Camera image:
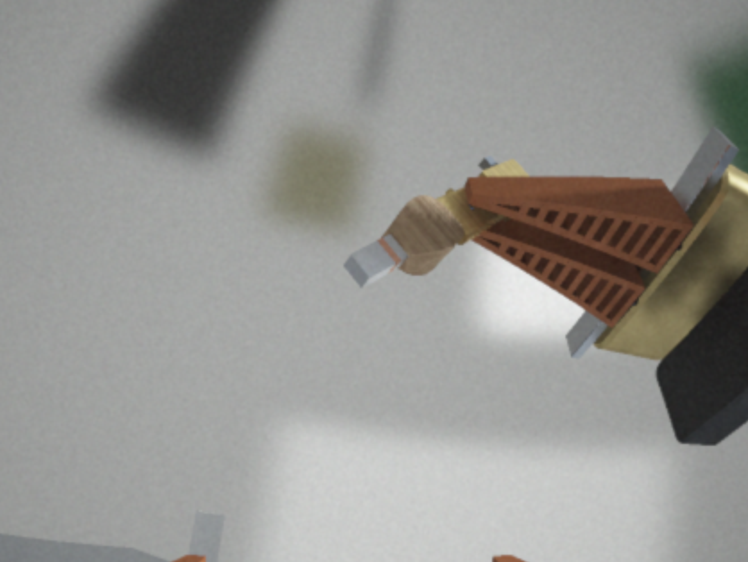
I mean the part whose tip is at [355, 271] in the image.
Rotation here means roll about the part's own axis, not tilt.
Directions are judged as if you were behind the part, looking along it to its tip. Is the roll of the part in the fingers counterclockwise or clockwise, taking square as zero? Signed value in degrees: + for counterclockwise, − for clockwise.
15

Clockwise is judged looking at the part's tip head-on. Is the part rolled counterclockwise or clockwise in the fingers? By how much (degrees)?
clockwise, 15°
